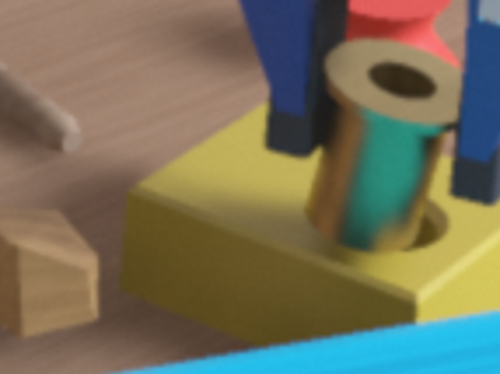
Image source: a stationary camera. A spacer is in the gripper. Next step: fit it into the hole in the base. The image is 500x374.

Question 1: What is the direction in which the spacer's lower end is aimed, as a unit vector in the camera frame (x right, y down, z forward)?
[-0.27, 0.88, 0.39]
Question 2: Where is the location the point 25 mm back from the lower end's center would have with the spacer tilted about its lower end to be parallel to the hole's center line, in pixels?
(375, 92)
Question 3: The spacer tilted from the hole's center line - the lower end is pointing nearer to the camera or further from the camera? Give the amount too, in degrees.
further, 2.0°
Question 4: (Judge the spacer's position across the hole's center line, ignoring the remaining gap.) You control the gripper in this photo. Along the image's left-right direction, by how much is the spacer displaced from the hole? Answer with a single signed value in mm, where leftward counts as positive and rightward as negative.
+3 mm
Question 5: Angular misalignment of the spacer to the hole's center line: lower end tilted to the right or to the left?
left
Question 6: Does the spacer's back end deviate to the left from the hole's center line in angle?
no
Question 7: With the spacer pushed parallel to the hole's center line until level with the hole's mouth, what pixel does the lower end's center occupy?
(358, 241)
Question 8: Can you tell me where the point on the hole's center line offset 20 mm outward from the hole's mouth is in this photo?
(392, 116)
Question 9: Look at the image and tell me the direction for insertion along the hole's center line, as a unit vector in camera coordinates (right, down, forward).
[-0.12, 0.92, 0.37]
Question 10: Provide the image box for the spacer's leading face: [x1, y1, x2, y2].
[305, 188, 415, 253]
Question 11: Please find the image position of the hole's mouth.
(381, 217)
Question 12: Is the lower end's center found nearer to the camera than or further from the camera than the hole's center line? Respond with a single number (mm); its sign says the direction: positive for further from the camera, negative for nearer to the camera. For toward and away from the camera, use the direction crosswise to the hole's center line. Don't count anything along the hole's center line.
-9
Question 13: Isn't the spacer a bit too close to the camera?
Yes
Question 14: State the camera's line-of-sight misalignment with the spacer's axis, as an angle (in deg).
59.6°
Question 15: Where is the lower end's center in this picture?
(360, 220)
